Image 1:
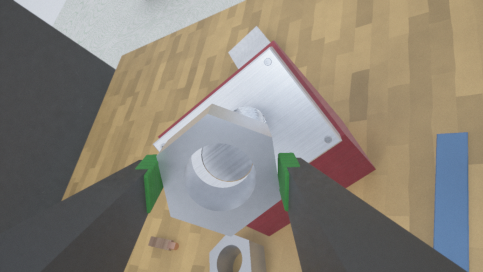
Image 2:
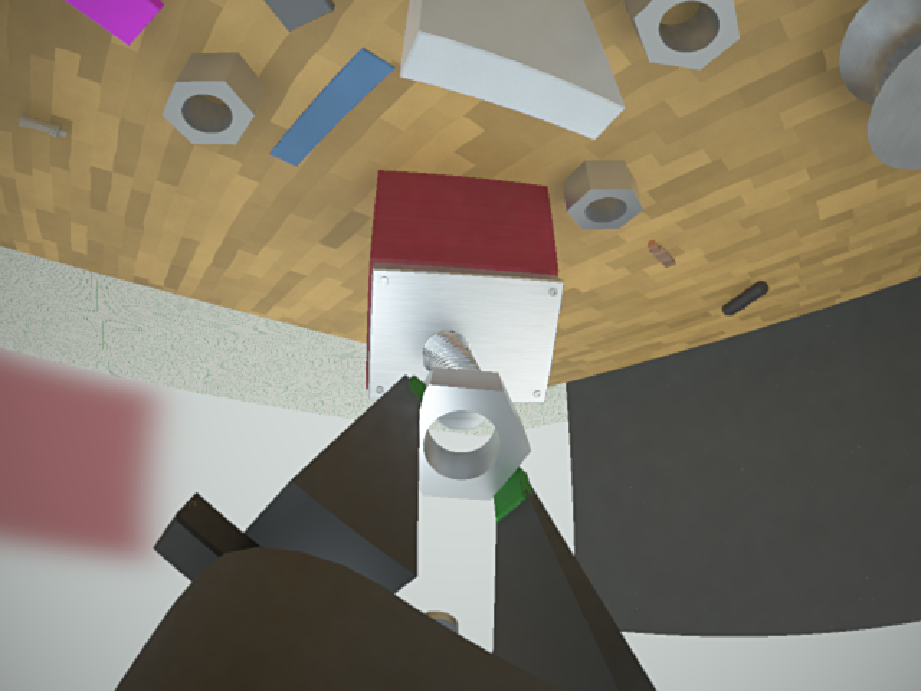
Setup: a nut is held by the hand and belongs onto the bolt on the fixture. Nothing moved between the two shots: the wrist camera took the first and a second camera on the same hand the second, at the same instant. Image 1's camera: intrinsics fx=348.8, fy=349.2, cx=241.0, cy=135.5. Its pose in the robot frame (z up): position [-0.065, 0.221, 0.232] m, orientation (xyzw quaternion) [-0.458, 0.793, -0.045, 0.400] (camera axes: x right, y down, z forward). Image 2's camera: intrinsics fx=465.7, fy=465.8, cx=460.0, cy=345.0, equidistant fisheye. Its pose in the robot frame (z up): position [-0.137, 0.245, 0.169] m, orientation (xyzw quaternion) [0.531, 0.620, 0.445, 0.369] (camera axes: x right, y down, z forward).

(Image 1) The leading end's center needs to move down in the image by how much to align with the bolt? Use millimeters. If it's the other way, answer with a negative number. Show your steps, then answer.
Leading end at (222, 158), bolt at (227, 157)
Gap along the axis ≈ 9.6 mm
Pushed straight on, it lands at (227, 151)
Its miss has a component of 5.7 px up in the image
Scale that way ≈ 2.27 px/mm
Offset = 5.7 / 2.27 = 2.5 mm
Answer: 2.5
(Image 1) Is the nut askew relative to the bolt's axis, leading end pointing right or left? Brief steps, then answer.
Leading end at (222, 158)
20 mm back along its center line: (219, 177)
If it were straight, that would be at (209, 178)
The difference has a component of 10.3 px right
At about 2.9 px/mm, that's 10.3 / 2.9 = 3.6 mm
Its tail end leans asin(3.6 / 20) = 10° that way, so its leading end points left
Answer: left
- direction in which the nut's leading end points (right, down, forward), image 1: [-0.01, -0.25, 0.97]
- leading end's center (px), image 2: (461, 421)
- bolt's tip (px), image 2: (462, 404)
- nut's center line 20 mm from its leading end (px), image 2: (461, 445)
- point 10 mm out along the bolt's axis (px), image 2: (466, 417)
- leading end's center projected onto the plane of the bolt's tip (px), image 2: (457, 409)
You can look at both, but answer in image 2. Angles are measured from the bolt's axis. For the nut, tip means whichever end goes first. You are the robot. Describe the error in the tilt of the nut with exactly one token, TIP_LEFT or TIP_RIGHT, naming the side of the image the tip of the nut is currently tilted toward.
TIP_RIGHT
